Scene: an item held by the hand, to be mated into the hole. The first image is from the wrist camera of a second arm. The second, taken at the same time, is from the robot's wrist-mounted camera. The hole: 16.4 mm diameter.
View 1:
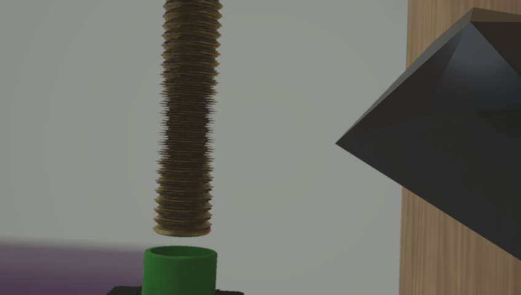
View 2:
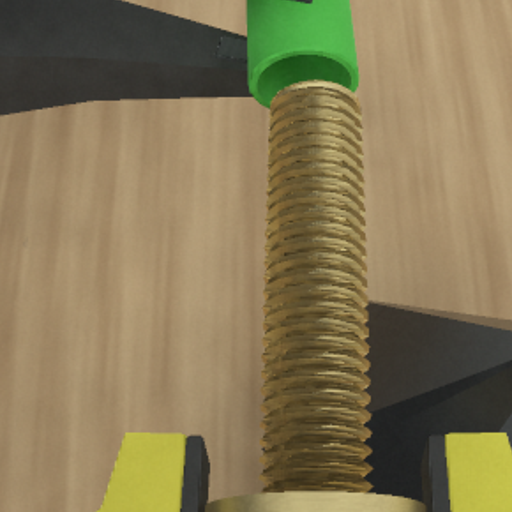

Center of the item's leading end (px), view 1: (182, 231)
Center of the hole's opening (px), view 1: (181, 251)
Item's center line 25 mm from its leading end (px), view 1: (186, 138)
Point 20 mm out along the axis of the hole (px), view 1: (185, 175)
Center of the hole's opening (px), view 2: (304, 84)
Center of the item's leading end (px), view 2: (315, 106)
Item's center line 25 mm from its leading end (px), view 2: (315, 236)
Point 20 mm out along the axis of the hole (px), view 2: (311, 182)
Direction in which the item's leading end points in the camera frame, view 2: [0.00, -0.88, 0.47]
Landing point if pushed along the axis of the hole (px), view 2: (313, 83)
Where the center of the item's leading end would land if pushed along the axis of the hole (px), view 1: (181, 250)
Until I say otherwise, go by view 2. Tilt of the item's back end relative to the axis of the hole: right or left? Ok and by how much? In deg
4 degrees left
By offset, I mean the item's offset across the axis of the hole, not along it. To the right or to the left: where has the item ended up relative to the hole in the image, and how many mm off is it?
To the right, 1.6 mm
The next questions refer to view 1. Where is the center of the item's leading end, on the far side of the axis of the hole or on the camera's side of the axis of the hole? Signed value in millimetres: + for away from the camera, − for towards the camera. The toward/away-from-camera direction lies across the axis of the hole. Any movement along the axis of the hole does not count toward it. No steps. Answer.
1.6
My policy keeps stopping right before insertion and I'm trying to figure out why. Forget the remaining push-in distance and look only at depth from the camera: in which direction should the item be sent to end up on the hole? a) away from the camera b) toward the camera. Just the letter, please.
b
